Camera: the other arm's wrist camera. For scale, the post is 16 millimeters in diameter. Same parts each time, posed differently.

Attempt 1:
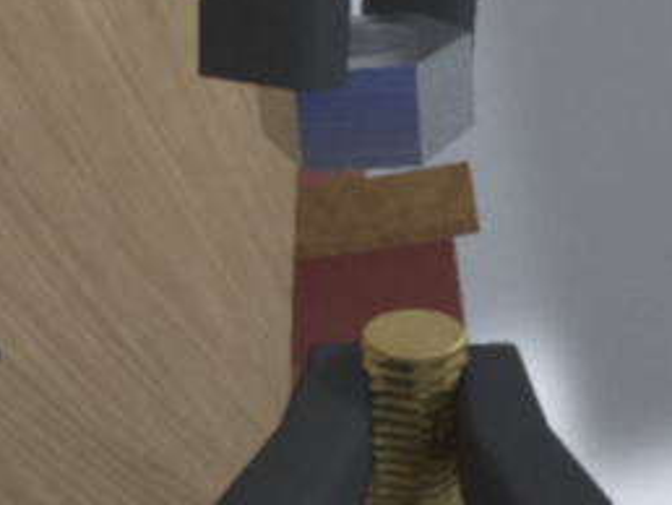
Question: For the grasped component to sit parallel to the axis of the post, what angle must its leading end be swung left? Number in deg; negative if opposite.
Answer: 3.7
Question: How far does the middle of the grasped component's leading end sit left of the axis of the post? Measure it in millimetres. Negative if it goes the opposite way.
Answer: 6
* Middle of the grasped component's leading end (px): x=367, y=132
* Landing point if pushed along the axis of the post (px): x=370, y=331

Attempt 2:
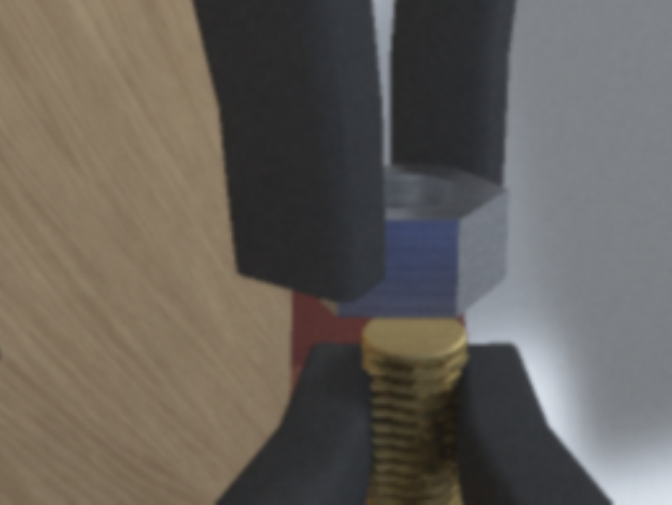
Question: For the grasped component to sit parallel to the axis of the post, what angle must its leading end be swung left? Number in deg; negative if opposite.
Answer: -0.7
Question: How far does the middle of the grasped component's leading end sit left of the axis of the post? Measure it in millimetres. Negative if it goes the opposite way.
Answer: 2
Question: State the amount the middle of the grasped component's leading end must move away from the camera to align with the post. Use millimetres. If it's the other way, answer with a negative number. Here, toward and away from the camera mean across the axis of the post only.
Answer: 5
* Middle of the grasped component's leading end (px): x=398, y=280
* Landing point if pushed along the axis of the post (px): x=399, y=346

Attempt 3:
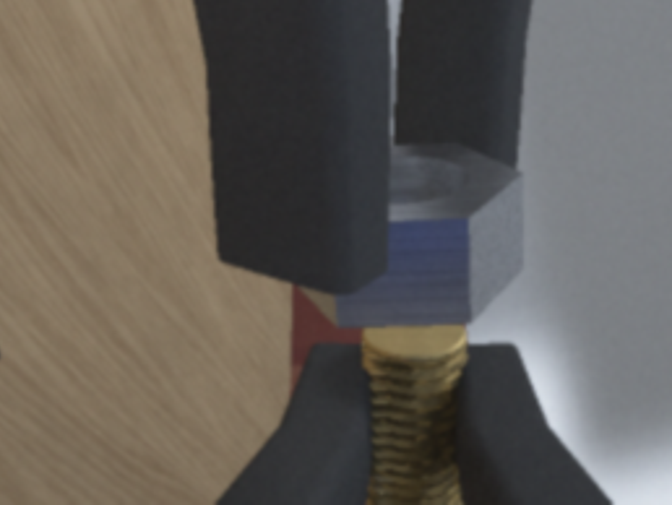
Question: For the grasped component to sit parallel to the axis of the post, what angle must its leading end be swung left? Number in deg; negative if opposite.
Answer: 2.1
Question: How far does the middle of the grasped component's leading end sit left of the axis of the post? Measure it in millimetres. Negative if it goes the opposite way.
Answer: 1
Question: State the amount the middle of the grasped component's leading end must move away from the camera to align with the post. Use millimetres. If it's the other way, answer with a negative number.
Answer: 15
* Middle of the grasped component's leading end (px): x=405, y=276
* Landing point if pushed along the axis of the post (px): x=405, y=383

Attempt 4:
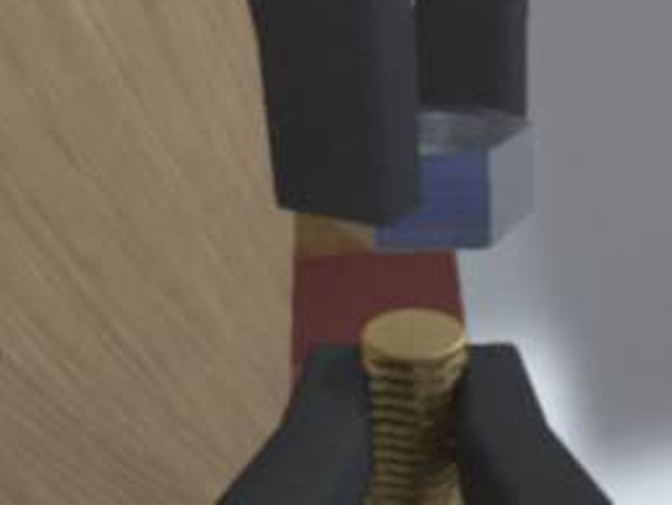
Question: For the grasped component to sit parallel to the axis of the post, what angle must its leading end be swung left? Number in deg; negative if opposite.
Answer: 1.7
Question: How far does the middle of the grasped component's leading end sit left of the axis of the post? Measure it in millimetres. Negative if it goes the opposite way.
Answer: -2
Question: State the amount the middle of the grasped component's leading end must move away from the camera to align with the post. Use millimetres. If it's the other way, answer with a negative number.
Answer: -1
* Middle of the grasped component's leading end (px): x=431, y=216
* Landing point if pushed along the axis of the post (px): x=430, y=327

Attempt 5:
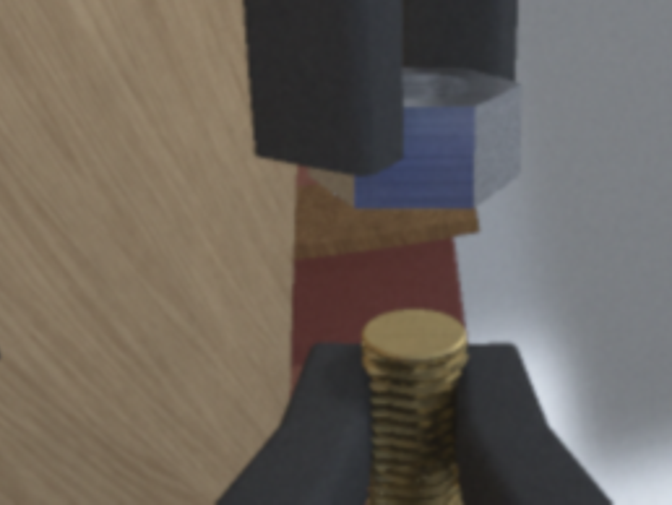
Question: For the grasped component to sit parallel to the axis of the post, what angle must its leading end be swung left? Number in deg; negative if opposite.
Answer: 0.0
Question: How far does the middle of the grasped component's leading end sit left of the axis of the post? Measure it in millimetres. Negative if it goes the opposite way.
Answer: 0
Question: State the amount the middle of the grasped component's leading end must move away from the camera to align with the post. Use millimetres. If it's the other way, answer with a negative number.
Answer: 0
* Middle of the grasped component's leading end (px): x=414, y=178
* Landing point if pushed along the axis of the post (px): x=414, y=331

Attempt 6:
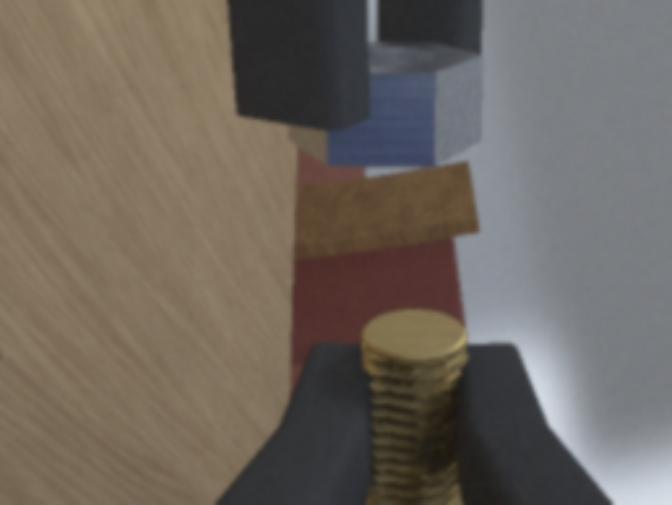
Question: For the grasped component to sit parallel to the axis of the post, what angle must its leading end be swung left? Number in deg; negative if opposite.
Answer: 0.0
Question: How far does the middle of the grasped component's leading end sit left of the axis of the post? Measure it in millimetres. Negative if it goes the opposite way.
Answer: 4
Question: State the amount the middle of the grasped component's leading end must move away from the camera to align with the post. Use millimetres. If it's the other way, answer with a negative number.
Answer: -11
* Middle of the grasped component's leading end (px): x=384, y=142
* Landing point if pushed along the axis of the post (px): x=385, y=299

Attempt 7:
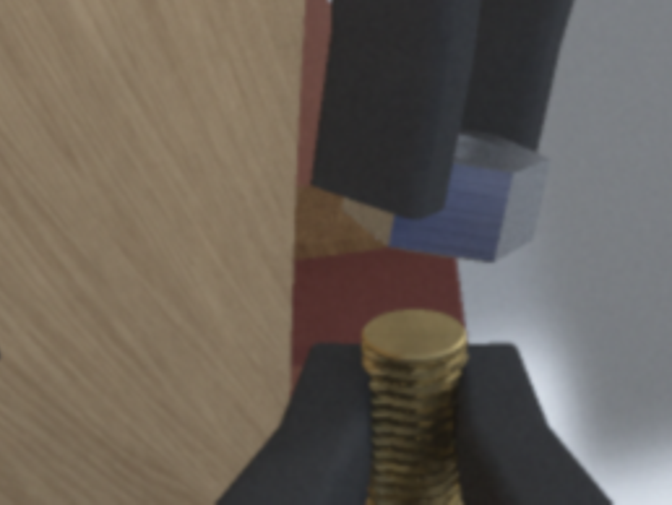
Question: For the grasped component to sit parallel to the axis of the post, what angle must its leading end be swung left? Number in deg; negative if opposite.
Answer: -10.4
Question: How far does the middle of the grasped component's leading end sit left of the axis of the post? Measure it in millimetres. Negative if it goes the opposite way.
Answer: -3
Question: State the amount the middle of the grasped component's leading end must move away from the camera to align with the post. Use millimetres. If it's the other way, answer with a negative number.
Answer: -8
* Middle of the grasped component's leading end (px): x=437, y=228
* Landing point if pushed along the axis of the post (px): x=437, y=306

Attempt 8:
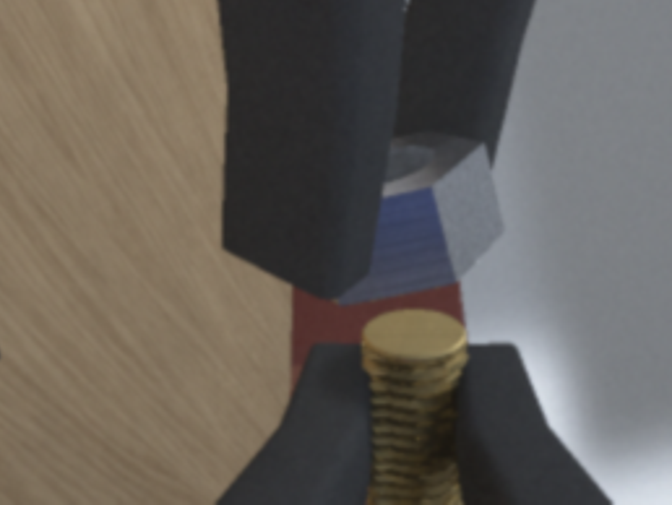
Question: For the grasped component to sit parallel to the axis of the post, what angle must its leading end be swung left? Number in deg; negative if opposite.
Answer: 13.4
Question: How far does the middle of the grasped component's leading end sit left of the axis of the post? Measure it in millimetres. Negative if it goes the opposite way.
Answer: 2
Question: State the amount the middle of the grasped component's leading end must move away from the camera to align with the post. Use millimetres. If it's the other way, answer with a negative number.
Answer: 4
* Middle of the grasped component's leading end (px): x=400, y=256
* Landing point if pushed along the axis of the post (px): x=400, y=344
